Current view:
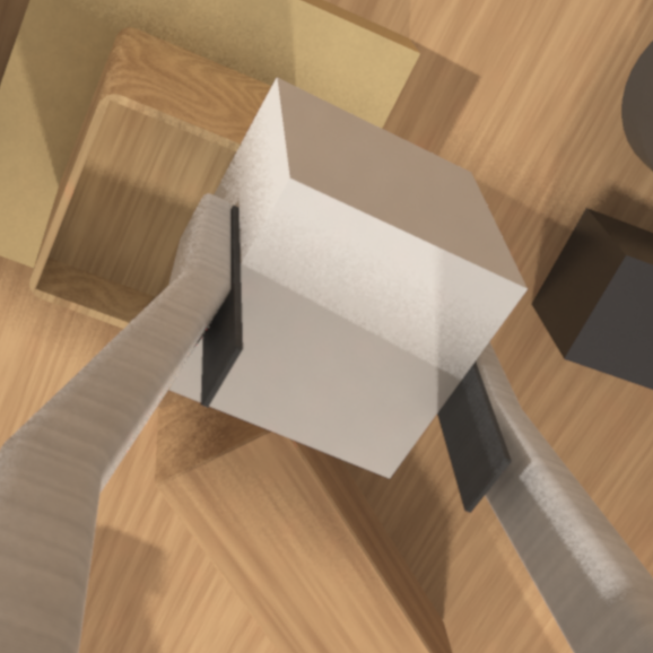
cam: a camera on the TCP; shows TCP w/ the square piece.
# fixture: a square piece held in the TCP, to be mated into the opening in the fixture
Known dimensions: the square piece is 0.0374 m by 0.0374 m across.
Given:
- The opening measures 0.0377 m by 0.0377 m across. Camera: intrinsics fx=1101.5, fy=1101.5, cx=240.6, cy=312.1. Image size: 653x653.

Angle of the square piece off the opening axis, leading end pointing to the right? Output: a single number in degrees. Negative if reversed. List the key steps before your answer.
Leading end at [322, 217]
30 mm back along its center line: [337, 303]
If it were straight, that would be at [342, 293]
The difference has a component of 5.8 px to the left
At about 6.67 px/mm, that's 5.8 / 6.67 = 0.9 mm
Its rear end leans asin(0.9 / 30) = 2° that way, so its leading end points to the right
So: 2
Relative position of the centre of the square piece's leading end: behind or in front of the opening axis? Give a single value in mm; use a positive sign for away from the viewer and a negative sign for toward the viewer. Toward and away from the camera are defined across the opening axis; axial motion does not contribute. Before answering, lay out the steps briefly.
Leading end at [322, 217], opening at [172, 237]
Gap along the axis ≈ 1.4 mm
Pushed straight in, it lands at [321, 214]
Its miss has a component of 7.3 px toward the viewer
Scale that way ≈ 5.26 px/mm
Offset = 7.3 / 5.26 = 1.4 mm
So: -1.4
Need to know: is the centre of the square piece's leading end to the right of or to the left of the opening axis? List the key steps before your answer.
Leading end at [322, 217], opening at [172, 237]
Gap along the axis ≈ 1.4 mm
Pushed straight in, it lands at [321, 214]
Its miss has a component of 150.3 px to the right
Scale that way ≈ 5.7 px/mm
Offset = 150.3 / 5.7 = 26.4 mm
So: Right
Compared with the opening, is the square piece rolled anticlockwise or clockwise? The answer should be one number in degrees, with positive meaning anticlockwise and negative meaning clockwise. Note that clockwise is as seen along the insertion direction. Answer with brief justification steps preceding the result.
Across its leading end, its midline runs from [225, 172] to [414, 259]
Matched to the opening, that would run from [223, 177] to [416, 255]
So it's rolled about 3° clockwise
So: -3
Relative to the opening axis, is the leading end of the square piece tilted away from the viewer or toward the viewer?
Toward
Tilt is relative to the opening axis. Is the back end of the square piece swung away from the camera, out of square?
Yes
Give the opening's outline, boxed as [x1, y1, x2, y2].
[35, 100, 315, 359]
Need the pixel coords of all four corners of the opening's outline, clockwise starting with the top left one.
[109, 100], [315, 183], [228, 359], [35, 288]
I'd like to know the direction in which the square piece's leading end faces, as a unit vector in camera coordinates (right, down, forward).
[-0.01, -0.51, 0.86]
